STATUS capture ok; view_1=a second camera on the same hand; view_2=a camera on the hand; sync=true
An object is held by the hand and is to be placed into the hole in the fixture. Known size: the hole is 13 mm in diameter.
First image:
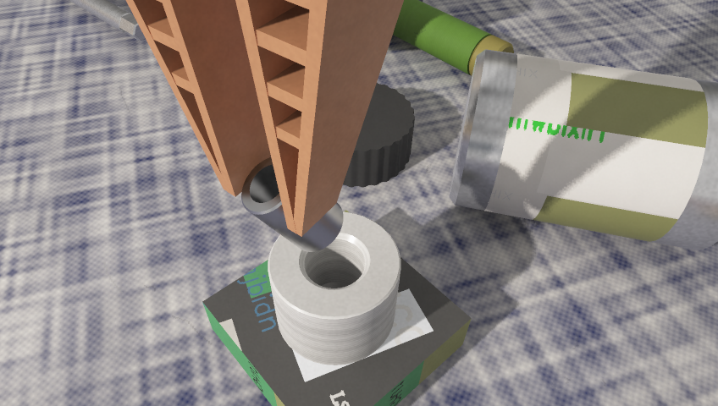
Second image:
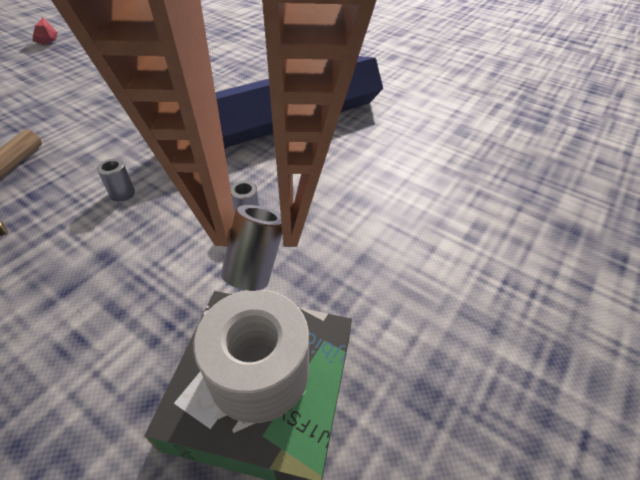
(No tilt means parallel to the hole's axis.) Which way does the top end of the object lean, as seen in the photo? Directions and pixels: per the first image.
Left
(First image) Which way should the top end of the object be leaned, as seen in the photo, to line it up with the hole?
Right
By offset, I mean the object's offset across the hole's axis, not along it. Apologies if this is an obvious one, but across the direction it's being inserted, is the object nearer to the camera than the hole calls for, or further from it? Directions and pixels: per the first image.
nearer
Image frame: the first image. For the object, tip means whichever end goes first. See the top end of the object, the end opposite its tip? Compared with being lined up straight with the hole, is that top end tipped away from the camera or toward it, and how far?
Toward the camera, 10 degrees.
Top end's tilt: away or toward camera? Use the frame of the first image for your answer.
toward
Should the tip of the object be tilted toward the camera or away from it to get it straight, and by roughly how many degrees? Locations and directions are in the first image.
Toward the camera, 10°
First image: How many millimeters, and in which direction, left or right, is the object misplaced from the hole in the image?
3 mm, left
